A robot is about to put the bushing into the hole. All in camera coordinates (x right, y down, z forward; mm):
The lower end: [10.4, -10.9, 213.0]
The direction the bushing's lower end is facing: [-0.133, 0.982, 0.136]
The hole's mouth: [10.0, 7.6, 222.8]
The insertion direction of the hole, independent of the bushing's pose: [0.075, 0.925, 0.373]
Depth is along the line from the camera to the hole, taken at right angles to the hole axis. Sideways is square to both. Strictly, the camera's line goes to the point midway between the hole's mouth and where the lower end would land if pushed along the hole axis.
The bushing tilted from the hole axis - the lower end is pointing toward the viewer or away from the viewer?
Toward
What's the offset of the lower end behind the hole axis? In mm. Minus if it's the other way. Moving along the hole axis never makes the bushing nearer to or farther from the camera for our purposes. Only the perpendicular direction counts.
-2.1
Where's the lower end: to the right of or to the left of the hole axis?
Right
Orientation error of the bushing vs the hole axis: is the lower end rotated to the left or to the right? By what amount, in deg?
11.5 degrees left
